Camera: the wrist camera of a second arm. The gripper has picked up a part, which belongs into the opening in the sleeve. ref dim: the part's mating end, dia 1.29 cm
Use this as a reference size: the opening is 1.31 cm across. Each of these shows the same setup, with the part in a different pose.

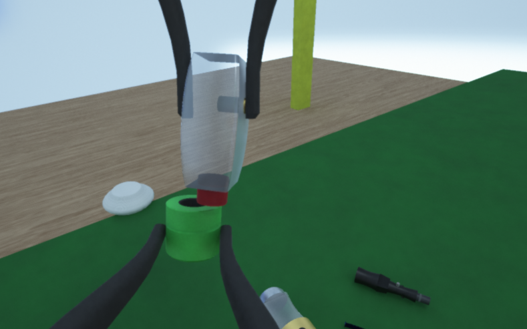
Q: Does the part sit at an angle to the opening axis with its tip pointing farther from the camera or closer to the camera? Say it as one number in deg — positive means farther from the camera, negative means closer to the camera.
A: -1.0

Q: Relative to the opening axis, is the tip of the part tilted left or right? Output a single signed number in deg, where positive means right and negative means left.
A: -2.4

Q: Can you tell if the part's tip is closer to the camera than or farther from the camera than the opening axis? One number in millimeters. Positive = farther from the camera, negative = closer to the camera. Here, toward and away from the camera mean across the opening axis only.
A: -13.6
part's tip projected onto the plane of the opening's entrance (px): (211, 212)
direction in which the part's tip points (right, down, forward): [-0.08, 0.98, 0.17]
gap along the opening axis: 4.5 mm

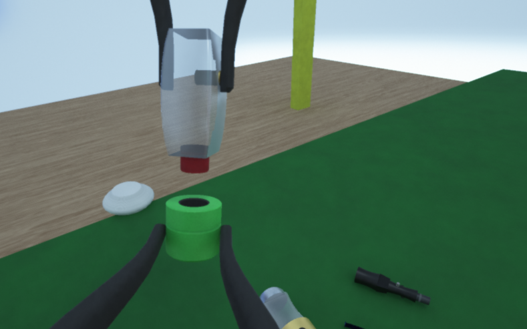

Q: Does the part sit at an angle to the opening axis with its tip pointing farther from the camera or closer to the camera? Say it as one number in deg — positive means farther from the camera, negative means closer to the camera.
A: 0.0

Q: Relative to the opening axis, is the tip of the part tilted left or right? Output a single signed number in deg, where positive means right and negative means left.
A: 0.0

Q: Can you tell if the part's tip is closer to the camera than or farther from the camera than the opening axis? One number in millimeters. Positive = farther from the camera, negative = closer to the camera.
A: 0.0
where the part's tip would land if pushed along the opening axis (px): (194, 202)
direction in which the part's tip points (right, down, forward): [-0.04, 0.98, 0.19]
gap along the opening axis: 15.0 mm

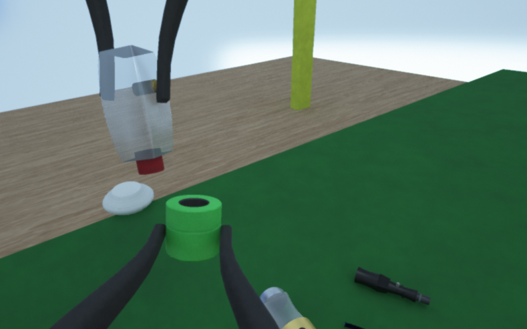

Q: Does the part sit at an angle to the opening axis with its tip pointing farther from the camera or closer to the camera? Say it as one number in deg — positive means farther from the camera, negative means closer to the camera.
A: -3.6

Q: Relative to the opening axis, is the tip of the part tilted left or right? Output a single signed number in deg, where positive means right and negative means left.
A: 10.8

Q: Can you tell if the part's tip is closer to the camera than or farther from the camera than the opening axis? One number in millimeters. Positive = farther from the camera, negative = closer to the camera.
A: 19.5
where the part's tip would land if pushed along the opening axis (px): (152, 191)
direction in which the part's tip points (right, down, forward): [0.15, 0.97, 0.17]
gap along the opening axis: 9.9 mm

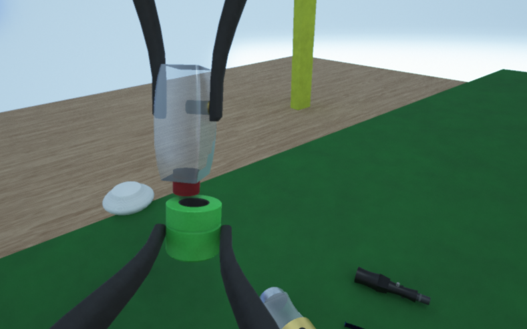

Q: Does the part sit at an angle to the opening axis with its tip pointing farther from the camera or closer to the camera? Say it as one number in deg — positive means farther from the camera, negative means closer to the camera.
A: 0.0

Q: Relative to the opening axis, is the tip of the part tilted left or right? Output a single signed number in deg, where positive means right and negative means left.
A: 0.0

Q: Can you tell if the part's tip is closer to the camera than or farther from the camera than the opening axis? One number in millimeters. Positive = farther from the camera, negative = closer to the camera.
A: 8.2
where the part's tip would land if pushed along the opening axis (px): (186, 197)
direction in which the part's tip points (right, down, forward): [-0.04, 0.98, 0.19]
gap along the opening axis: 2.2 mm

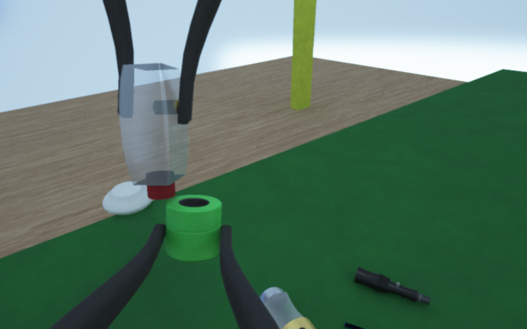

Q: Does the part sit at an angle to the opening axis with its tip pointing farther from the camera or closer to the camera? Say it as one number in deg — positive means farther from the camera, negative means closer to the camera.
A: -1.6

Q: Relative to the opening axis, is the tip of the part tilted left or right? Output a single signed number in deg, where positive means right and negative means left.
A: 3.9

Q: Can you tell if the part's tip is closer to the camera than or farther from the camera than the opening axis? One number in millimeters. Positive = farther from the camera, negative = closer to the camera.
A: 5.2
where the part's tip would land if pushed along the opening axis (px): (161, 199)
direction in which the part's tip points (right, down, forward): [0.03, 0.98, 0.18]
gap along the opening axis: 1.5 mm

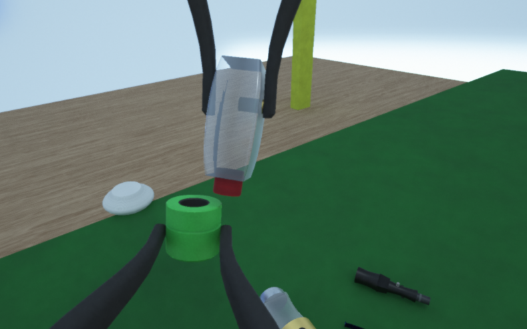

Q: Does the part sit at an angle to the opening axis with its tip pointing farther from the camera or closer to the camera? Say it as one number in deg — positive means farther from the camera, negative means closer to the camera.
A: -6.7

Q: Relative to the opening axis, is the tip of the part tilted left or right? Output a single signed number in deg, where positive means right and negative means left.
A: -6.1

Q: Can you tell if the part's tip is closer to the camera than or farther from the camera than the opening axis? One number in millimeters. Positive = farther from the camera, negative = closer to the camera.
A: -2.3
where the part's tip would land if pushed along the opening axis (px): (226, 204)
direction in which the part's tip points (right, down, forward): [-0.14, 0.99, 0.07]
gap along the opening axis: 5.1 mm

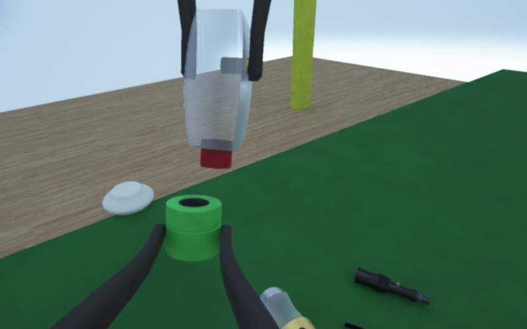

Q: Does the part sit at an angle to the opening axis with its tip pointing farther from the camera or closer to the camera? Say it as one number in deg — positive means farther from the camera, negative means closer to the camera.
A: -3.9

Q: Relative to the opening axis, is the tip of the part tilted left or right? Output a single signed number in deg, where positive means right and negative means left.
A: -2.0

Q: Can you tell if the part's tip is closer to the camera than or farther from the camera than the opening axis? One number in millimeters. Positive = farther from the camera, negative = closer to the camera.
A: -13.0
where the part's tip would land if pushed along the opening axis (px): (214, 211)
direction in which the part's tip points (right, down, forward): [-0.07, 0.99, 0.12]
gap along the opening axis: 19.6 mm

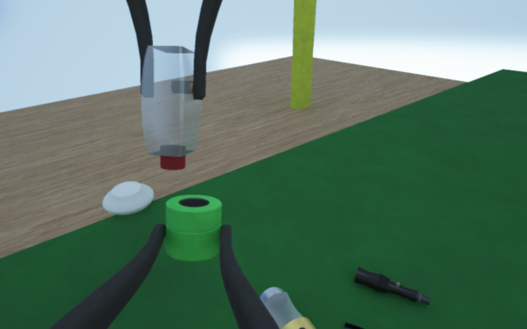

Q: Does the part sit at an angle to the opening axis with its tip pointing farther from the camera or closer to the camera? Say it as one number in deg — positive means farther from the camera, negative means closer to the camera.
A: 0.0

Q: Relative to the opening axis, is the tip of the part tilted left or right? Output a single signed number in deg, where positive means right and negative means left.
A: 0.0

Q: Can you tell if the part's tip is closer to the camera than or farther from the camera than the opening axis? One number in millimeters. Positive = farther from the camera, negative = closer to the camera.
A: 23.2
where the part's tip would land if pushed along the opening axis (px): (172, 188)
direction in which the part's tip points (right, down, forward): [-0.04, 0.98, 0.19]
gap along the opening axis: 11.4 mm
